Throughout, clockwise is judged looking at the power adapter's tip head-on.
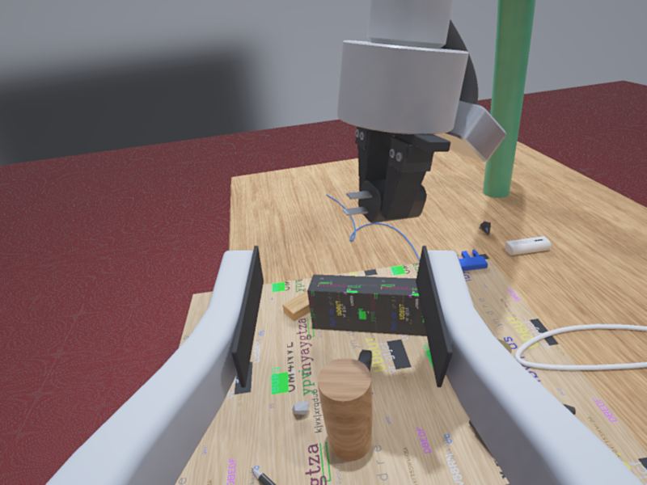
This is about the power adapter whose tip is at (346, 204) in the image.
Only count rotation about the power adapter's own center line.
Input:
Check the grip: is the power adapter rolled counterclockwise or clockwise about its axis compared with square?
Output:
Clockwise
